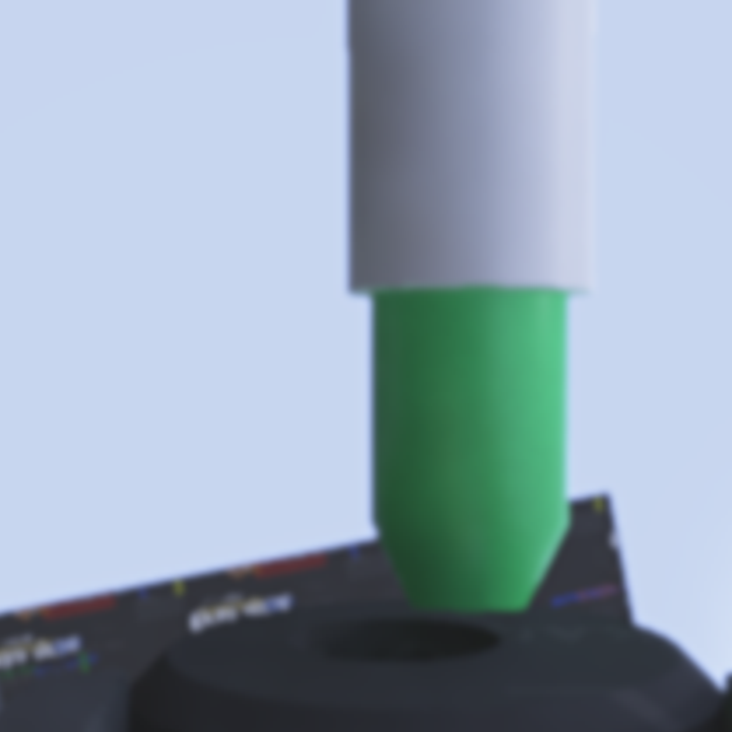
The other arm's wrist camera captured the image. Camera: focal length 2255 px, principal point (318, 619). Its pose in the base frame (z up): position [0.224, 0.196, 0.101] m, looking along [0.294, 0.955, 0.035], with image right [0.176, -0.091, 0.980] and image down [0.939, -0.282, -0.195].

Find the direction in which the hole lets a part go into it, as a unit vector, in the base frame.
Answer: [0.98, -0.09, -0.17]
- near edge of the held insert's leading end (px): (469, 610)
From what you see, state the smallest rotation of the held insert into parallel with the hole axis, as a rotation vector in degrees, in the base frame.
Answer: [1, -1, 7]
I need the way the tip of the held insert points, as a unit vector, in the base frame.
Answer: [0.96, -0.21, -0.19]
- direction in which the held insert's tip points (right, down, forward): [0.00, 1.00, 0.07]
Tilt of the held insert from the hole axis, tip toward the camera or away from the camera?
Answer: toward
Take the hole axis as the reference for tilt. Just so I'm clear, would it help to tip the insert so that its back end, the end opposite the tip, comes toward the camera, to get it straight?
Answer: Yes
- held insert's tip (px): (468, 606)
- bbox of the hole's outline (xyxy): [289, 618, 501, 662]
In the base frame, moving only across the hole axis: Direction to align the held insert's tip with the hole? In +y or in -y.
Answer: +y
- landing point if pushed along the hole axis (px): (468, 648)
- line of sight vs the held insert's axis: 86°
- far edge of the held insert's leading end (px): (467, 602)
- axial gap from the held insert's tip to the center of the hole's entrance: 3 mm
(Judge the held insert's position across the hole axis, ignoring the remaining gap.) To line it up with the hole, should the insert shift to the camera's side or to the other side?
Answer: the other side
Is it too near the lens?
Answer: Yes
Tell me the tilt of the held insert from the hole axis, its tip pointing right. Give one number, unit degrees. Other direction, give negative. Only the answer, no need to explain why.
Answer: 0
